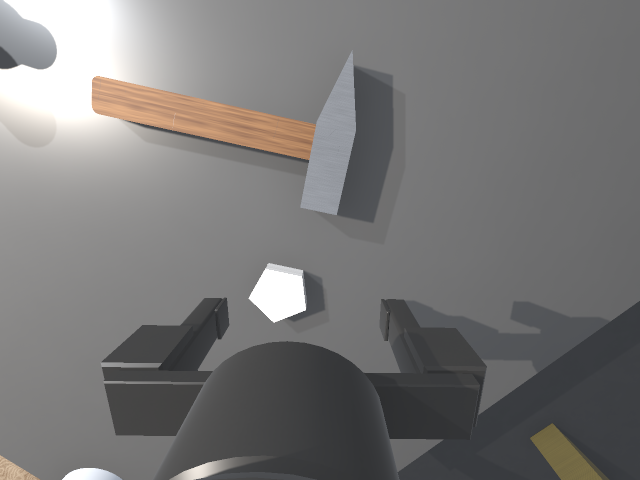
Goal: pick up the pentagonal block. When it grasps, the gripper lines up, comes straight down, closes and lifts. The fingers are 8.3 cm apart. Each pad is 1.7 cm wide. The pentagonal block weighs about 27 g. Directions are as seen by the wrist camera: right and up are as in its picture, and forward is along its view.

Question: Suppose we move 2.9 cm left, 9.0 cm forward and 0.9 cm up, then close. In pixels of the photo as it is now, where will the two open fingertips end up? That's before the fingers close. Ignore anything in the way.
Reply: (228, 275) and (324, 275)

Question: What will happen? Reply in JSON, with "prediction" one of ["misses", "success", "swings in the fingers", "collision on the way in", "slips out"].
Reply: {"prediction": "misses"}
